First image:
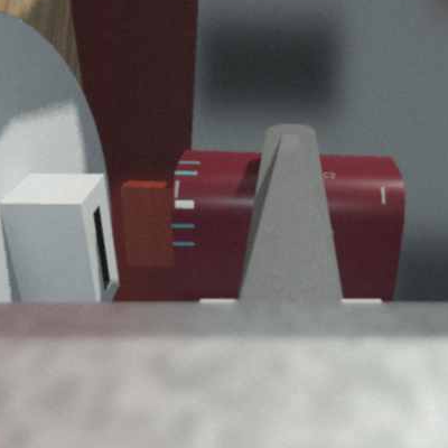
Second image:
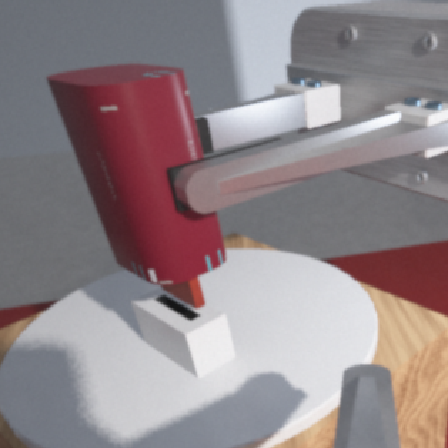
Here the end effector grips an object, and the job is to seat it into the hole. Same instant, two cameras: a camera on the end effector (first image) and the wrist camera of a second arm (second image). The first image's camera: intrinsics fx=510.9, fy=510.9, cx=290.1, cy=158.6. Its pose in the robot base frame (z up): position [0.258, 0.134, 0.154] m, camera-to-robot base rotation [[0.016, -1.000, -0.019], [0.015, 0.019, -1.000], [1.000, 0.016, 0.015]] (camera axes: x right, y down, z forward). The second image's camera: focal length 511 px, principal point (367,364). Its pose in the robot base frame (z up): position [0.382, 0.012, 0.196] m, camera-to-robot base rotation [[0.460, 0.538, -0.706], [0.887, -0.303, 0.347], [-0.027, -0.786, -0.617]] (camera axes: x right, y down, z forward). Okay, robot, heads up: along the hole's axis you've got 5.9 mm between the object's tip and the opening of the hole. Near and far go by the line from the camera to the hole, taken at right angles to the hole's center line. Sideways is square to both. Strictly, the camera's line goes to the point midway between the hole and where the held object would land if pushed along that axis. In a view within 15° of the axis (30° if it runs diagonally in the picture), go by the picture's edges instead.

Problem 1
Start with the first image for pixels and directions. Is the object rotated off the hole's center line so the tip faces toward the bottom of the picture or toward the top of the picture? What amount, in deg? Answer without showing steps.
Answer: Up, 1 degree
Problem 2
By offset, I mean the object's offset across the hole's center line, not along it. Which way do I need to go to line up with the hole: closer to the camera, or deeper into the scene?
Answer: Deeper into the scene.
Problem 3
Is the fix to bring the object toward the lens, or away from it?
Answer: Away from the lens, 3.3 mm.
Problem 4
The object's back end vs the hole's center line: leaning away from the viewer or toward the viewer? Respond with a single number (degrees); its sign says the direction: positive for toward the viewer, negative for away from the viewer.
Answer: -1
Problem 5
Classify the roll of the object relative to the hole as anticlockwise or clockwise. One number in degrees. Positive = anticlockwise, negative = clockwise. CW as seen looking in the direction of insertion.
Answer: -2
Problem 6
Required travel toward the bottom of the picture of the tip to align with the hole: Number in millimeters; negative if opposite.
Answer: 5.6
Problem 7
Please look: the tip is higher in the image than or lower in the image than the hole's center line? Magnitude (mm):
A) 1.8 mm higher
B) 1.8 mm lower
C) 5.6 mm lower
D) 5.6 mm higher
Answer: D
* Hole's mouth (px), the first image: (102,249)
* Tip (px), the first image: (125,223)
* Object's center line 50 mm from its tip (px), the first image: (353,230)
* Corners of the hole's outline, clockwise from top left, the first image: (99,204), (110,280), (104,291), (92,213)
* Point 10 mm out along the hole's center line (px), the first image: (147,249)
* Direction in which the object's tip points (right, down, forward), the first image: [-1.00, -0.03, -0.03]
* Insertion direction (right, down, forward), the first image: [-1.00, -0.02, -0.01]
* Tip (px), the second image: (183,297)
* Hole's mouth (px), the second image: (176,307)
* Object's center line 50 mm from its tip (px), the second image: (126,111)
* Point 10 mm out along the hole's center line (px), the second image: (168,278)
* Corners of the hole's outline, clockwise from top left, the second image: (153,299), (164,294), (201,315), (190,321)
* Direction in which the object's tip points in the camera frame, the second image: [0.05, 0.79, 0.61]
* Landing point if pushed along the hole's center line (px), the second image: (188,314)
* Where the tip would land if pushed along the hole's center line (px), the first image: (98,223)
